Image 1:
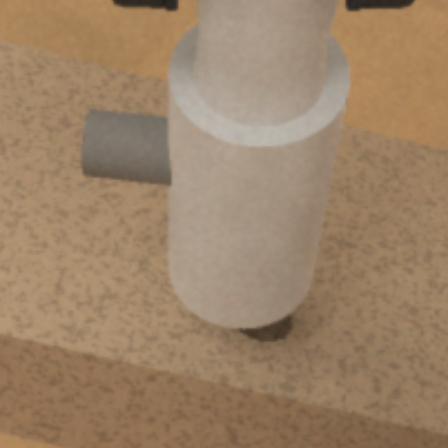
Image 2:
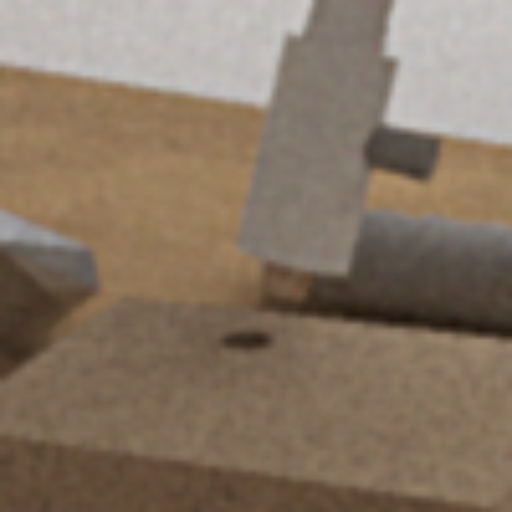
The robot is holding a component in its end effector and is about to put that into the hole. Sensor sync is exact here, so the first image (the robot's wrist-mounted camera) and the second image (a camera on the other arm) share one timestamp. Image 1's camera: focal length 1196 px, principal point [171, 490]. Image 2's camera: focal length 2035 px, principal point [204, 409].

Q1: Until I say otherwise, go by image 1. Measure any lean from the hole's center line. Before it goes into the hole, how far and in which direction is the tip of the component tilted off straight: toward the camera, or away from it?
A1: 16° away from the camera

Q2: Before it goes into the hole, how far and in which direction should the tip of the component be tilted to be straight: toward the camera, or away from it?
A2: 16° toward the camera

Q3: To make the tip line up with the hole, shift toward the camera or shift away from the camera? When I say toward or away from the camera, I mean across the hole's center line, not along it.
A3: away

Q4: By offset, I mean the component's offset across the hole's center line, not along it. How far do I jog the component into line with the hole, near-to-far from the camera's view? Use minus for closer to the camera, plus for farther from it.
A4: +3.9 mm

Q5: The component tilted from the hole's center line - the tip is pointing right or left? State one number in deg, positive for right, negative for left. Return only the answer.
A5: 7

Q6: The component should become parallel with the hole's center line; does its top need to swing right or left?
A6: right
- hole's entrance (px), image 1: [261, 318]
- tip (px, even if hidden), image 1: [238, 290]
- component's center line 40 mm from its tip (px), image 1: [262, 43]
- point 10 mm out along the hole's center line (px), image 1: [283, 259]
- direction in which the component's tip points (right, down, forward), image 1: [0.00, 0.40, 0.92]
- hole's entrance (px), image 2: [246, 340]
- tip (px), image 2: [282, 293]
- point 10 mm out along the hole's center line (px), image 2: [245, 274]
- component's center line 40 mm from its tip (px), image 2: [349, 18]
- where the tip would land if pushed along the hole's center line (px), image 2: [283, 336]
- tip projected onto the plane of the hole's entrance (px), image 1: [225, 328]
